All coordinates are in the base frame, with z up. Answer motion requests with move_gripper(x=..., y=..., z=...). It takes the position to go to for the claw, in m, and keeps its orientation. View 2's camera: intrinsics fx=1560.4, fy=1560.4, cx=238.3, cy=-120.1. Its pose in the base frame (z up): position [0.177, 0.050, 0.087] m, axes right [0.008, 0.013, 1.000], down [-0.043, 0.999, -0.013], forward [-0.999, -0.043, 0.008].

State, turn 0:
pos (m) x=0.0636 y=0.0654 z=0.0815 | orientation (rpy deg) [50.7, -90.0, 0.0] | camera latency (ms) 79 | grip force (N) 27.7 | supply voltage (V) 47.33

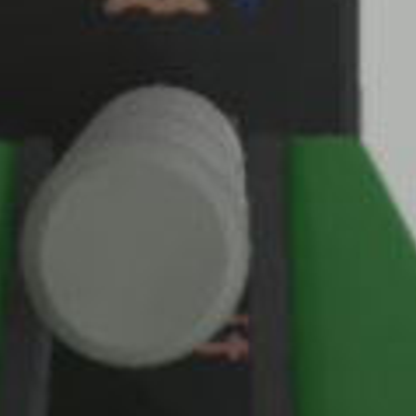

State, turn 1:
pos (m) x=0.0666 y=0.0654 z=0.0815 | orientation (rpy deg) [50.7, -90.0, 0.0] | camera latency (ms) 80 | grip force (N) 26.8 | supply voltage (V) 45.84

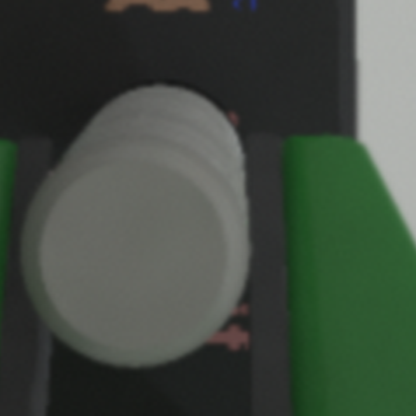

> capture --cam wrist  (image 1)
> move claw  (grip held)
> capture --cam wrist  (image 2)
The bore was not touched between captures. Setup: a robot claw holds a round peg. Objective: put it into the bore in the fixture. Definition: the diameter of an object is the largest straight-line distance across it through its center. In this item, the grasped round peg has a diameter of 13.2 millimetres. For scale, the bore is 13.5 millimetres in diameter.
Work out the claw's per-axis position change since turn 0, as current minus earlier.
x=0.0030 y=0.0000 z=0.0000

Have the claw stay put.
move_gripper(x=0.0666, y=0.0654, z=0.0815)
